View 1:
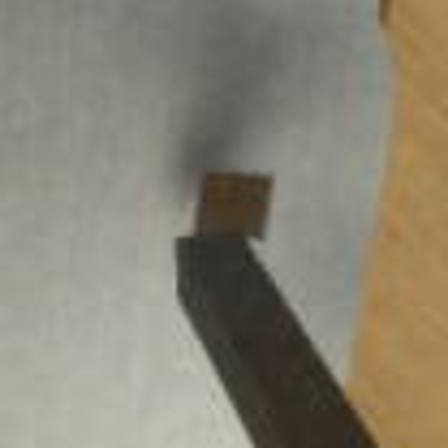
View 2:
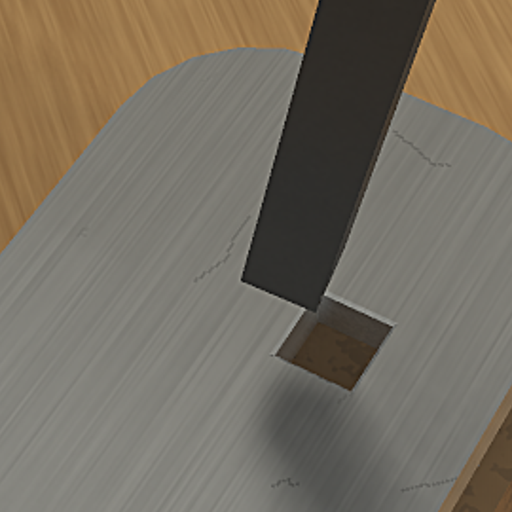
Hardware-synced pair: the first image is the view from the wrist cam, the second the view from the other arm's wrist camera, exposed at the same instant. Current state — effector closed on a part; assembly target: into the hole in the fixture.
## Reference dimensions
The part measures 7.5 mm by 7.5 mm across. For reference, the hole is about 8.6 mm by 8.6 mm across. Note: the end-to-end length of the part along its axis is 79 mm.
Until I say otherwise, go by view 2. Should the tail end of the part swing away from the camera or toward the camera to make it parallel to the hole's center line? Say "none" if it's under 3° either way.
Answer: away
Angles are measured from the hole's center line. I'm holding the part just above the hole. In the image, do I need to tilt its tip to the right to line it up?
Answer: Yes
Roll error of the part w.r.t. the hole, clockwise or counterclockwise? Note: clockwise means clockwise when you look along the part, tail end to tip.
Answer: counterclockwise
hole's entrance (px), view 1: (233, 206)
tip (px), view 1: (208, 262)
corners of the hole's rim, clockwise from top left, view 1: (202, 170), (273, 177), (263, 241), (193, 235)
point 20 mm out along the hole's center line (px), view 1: (242, 275)
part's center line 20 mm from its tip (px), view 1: (254, 343)
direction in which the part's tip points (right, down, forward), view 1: [-0.39, -0.33, 0.86]
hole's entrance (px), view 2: (334, 338)
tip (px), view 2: (292, 264)
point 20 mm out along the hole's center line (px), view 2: (333, 218)
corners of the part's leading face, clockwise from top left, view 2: (270, 217), (344, 249), (315, 313), (240, 280)
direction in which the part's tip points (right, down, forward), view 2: [-0.20, 0.49, 0.85]
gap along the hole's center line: 12.9 mm
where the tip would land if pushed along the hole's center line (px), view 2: (295, 339)
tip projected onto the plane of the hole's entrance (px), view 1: (204, 218)
